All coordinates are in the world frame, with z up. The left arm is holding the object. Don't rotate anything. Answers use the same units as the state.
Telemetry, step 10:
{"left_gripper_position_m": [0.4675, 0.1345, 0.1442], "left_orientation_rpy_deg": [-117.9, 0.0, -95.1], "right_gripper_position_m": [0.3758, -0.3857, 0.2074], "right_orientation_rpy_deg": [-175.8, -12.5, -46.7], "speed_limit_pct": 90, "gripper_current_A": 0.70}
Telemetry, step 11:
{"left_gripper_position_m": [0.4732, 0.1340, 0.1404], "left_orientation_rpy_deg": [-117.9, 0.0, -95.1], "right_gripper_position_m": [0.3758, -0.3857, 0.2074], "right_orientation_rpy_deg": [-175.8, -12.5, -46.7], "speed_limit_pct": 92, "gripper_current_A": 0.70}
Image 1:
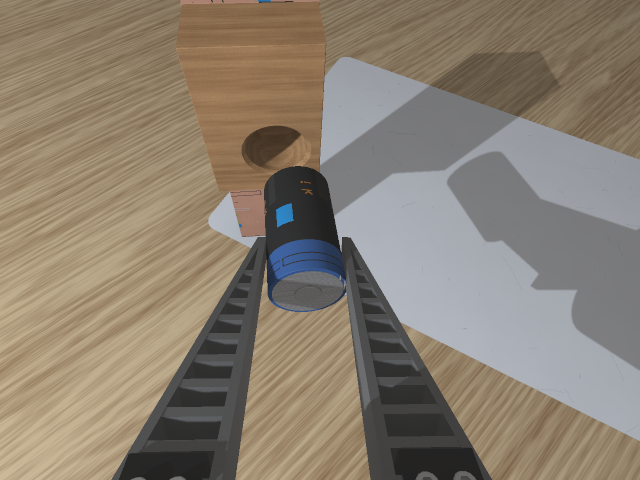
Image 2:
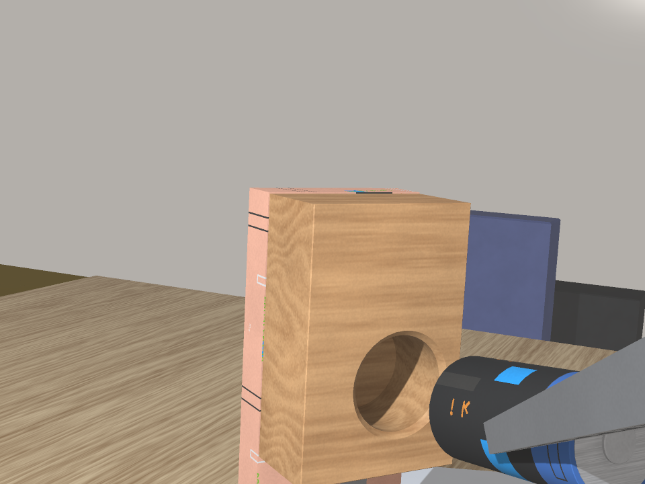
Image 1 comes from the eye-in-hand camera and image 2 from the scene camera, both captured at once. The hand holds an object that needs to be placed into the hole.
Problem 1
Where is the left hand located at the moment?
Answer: [0.4732, 0.1340, 0.1404]
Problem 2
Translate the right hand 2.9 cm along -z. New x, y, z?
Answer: [0.3758, -0.3857, 0.1784]
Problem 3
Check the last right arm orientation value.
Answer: [-175.8, -12.5, -46.7]
